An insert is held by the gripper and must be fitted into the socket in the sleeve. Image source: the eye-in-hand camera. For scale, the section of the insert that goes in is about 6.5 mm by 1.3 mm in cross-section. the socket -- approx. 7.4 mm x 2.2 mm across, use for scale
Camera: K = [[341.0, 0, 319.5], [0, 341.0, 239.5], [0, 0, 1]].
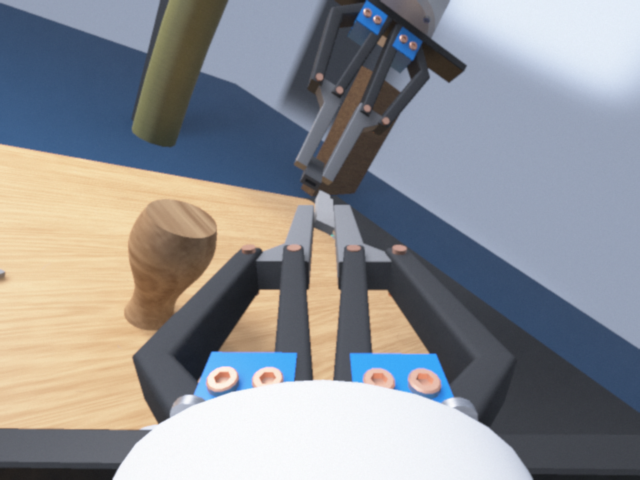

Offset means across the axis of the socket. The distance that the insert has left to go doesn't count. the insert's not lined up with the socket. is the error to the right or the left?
to the right

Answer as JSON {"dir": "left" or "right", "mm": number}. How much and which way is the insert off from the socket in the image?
{"dir": "right", "mm": 9}

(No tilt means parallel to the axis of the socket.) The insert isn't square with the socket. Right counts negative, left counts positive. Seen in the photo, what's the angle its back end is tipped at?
-2°

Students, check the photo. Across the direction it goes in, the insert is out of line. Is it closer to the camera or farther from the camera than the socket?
Farther

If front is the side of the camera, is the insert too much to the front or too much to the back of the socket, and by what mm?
Too much to the back, 3 mm.

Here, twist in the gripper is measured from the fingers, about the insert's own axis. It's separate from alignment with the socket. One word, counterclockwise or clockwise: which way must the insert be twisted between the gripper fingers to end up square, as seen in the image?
counterclockwise

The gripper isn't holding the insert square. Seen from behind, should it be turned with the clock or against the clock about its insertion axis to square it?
It should be turned against the clock.

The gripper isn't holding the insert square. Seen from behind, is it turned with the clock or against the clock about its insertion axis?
It's turned with the clock.

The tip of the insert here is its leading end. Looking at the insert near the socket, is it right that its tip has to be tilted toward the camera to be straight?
Yes

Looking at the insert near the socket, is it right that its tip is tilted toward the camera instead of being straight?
No
